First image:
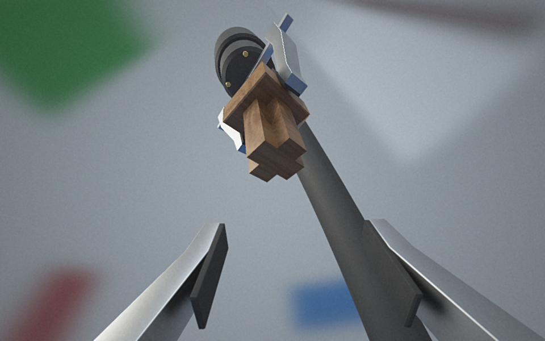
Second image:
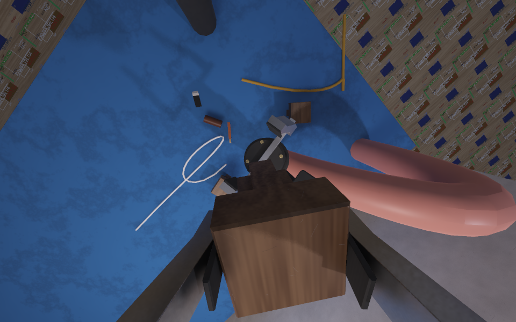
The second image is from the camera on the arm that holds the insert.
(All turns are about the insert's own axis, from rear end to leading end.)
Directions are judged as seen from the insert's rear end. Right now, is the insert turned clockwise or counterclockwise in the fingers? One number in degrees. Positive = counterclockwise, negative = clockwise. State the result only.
+6

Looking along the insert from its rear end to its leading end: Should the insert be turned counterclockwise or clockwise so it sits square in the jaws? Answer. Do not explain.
Clockwise

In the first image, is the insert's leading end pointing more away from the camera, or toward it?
Toward

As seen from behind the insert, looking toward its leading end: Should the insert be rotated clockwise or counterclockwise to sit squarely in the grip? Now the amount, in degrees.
Clockwise, 6 degrees
